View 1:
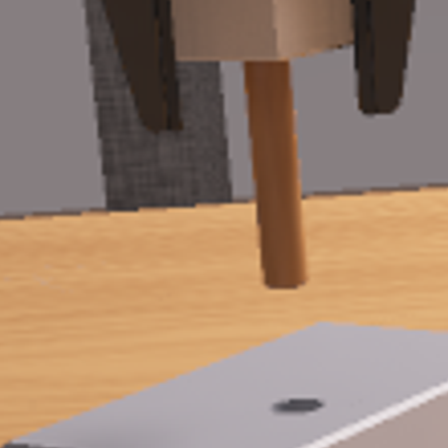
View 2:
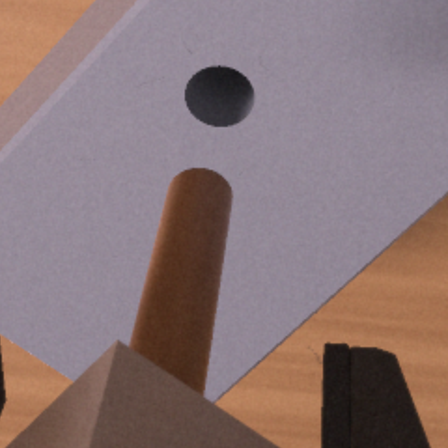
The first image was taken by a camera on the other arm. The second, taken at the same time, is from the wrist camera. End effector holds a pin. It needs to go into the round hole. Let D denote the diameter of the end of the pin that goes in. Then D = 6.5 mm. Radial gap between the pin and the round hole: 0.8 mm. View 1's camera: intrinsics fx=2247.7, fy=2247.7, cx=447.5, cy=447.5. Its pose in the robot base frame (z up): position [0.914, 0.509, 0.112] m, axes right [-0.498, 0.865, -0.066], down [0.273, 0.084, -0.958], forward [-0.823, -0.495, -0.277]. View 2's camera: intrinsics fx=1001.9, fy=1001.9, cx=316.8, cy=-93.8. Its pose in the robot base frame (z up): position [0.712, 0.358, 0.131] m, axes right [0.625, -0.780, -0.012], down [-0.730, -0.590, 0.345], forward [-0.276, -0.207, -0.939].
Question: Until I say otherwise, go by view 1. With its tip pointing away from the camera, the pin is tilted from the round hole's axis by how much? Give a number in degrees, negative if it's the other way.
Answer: 0
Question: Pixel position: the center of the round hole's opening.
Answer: [296, 406]
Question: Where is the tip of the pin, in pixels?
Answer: [286, 285]
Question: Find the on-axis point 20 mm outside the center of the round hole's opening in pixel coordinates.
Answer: [284, 270]
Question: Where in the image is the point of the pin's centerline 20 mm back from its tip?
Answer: [273, 145]
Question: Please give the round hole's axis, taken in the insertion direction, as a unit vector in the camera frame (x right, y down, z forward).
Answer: [0.07, 0.96, 0.28]
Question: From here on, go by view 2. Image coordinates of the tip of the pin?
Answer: [200, 192]
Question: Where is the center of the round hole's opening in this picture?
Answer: [219, 96]
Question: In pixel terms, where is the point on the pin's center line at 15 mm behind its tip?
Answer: [179, 299]
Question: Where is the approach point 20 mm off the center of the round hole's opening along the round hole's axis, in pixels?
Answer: [198, 204]
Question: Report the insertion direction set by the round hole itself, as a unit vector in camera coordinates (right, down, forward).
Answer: [0.01, -0.35, 0.94]
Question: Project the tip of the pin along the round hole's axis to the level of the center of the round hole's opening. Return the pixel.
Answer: [219, 99]
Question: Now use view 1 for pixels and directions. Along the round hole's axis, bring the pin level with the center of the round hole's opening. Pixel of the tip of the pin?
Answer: [296, 405]
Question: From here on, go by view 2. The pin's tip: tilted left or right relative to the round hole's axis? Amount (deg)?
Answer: 0°
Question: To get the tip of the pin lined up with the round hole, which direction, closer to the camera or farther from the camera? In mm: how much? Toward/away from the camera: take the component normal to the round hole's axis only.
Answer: 0 mm
